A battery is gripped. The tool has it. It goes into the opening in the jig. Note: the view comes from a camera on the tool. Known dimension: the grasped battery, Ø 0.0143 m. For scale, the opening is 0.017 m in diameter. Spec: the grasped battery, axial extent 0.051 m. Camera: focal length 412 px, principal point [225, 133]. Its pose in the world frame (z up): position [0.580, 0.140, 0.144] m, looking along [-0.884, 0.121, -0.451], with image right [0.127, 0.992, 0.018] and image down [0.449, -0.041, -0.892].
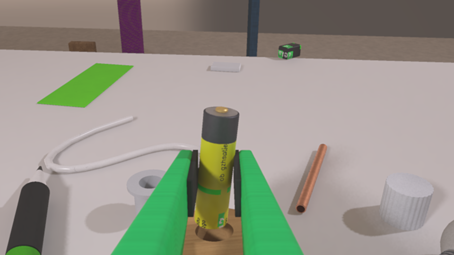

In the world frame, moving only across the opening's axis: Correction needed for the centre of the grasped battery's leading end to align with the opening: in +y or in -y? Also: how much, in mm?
+y, 1.6 mm

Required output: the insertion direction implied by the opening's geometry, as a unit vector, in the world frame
[0.12, 0.00, -0.99]

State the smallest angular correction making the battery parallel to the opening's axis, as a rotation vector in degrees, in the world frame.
[5, -1, 1]

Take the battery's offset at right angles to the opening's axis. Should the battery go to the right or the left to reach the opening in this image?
The right

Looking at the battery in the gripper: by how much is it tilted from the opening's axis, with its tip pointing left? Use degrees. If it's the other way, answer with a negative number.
6

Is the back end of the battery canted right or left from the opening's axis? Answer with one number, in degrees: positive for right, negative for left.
6

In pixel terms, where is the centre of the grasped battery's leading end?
[210, 220]

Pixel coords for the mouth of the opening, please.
[214, 230]

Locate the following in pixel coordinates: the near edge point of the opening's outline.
[214, 241]

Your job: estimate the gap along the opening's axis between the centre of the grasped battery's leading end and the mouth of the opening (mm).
5.7 mm

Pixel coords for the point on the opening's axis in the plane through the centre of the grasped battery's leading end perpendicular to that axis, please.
[214, 219]
